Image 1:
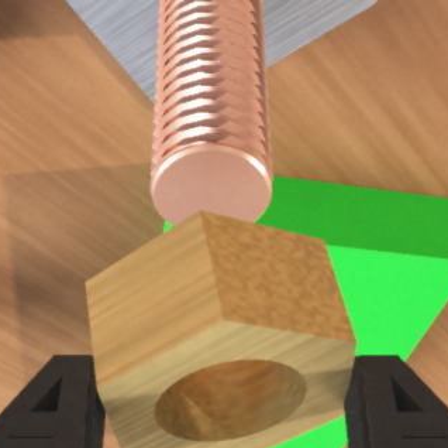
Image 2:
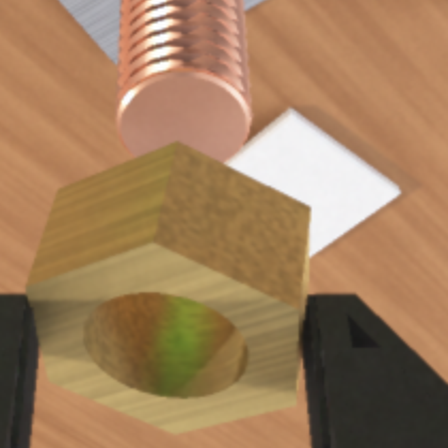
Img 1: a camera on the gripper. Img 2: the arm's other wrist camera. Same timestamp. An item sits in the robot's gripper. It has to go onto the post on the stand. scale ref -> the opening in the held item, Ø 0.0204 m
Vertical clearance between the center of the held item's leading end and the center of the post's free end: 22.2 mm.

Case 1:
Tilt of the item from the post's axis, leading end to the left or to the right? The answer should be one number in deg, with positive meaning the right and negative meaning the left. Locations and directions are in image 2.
10

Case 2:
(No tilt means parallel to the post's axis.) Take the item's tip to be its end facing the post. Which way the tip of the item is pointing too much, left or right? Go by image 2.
It points too much to the right.

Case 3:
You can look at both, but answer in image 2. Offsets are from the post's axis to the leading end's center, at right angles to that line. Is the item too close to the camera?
No.

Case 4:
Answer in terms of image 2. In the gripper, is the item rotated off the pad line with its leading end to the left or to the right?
Right
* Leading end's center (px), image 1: x=209, y=302
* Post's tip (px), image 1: x=211, y=196
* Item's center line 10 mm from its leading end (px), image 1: x=221, y=360
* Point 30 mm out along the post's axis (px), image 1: x=211, y=353
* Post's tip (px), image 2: x=183, y=127
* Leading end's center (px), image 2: x=186, y=247
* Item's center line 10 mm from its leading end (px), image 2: x=174, y=304
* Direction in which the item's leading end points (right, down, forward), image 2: [0.17, -0.75, 0.64]
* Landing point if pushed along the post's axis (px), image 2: x=185, y=134
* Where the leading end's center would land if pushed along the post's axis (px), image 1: x=209, y=190

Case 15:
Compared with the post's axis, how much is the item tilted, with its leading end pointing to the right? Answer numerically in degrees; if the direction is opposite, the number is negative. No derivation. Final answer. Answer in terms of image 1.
-10

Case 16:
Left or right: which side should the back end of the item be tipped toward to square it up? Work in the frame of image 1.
Left

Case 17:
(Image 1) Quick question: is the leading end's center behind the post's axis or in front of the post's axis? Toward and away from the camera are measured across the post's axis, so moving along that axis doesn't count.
In front

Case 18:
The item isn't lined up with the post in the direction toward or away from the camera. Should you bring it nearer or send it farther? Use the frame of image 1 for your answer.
Farther
